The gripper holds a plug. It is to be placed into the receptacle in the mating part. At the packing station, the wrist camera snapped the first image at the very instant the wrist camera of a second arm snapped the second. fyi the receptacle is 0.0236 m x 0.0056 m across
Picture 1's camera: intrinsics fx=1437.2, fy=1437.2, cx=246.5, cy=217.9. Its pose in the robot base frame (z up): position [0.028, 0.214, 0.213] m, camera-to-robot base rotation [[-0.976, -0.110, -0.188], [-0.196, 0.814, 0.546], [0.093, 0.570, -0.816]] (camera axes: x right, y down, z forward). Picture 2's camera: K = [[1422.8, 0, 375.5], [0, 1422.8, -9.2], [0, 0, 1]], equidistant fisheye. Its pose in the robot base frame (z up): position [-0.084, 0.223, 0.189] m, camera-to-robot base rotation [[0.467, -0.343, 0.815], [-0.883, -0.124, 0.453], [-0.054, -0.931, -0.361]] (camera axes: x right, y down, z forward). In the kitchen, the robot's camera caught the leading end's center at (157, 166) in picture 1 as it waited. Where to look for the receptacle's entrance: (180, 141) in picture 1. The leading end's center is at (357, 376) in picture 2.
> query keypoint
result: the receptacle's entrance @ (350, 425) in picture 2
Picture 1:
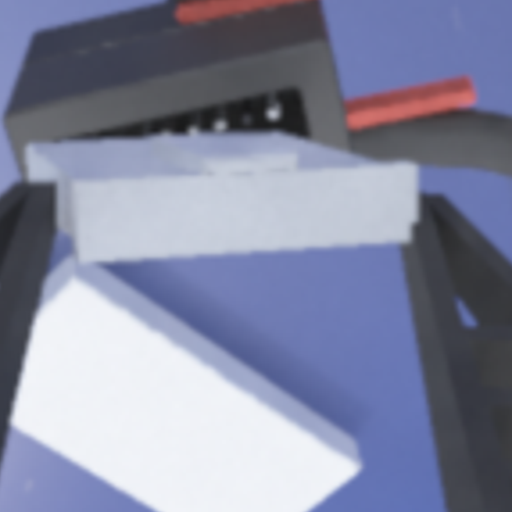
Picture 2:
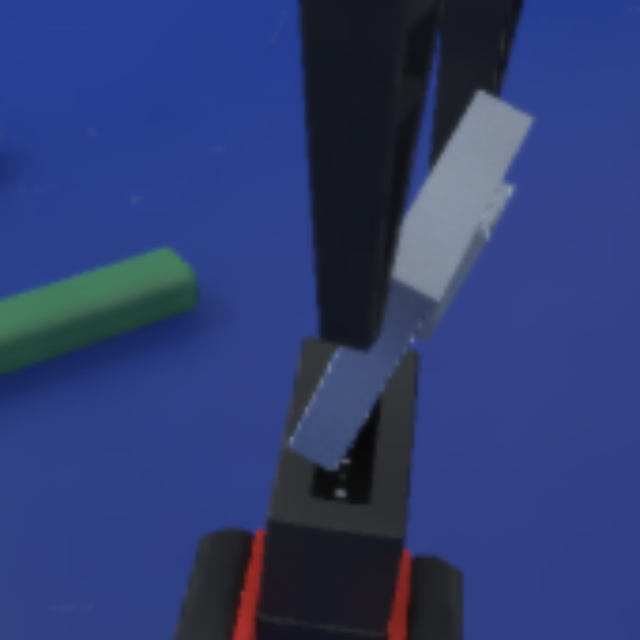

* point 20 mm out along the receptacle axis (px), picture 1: (174, 239)
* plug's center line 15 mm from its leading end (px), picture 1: (200, 186)
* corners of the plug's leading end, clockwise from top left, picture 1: (26, 143), (281, 132), (281, 187), (28, 201)
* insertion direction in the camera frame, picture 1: [-0.02, -0.44, 0.90]
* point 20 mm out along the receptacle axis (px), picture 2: (374, 252)
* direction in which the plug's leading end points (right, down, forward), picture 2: [-0.30, 0.73, 0.62]
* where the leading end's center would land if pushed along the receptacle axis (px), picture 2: (352, 414)
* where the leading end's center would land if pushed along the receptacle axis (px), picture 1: (159, 145)
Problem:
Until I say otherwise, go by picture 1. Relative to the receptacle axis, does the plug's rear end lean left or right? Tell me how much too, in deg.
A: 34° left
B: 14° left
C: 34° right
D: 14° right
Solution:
D
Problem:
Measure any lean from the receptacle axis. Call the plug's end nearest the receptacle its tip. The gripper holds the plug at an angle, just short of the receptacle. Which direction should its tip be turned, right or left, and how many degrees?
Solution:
Right, 14 degrees
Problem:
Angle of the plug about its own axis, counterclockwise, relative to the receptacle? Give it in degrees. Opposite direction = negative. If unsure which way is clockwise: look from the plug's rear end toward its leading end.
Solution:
-15
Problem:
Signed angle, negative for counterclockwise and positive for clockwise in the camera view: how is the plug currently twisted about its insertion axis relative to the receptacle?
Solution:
15°
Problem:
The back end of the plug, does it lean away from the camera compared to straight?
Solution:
No
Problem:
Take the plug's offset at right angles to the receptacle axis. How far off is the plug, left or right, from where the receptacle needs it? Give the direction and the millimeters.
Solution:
1.9 mm left
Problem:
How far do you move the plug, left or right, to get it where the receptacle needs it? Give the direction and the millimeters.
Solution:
1.9 mm right
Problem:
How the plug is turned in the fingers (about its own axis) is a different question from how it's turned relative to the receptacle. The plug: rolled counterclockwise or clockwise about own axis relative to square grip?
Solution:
counterclockwise
